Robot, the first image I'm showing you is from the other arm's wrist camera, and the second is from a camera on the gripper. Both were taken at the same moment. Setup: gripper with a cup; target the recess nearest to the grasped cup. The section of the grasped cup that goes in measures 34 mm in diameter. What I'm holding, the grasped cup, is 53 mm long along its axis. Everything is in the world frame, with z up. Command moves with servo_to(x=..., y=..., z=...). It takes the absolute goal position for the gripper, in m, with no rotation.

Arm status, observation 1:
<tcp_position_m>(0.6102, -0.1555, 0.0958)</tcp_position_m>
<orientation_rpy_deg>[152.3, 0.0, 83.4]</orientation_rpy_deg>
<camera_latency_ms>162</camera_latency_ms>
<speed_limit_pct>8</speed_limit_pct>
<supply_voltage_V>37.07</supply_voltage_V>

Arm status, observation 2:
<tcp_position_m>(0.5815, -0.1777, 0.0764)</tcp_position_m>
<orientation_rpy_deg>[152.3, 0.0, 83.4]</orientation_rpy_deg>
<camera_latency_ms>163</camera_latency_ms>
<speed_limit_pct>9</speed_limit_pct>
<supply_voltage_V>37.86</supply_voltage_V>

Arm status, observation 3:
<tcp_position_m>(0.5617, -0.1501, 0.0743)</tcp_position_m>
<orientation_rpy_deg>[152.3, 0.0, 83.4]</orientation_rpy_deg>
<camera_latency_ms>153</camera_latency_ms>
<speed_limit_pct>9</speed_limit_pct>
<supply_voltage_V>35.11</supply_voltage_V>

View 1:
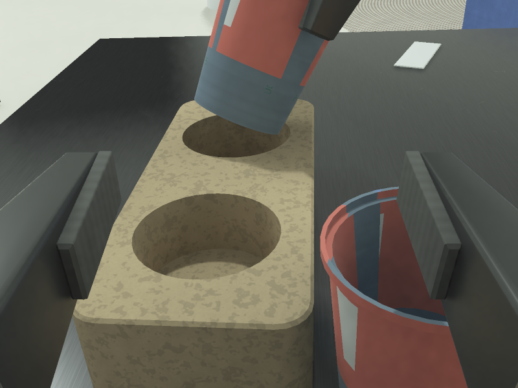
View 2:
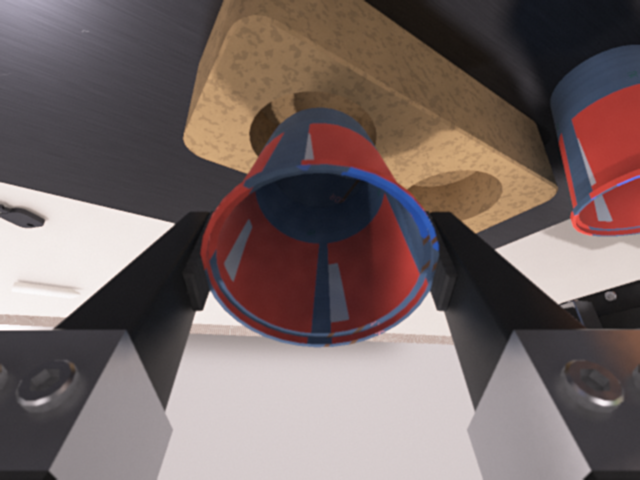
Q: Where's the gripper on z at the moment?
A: 0.0743
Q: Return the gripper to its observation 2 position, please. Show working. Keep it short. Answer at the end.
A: Now at (0.5617, -0.1501, 0.0743)
Move by (0.0198, -0.0276, 0.0021)
x: 0.5617 + 0.0198 = 0.5815
y: -0.1501 - 0.0276 = -0.1777
z: 0.0743 + 0.0021 = 0.0764
Answer: servo_to(x=0.5815, y=-0.1777, z=0.0764)
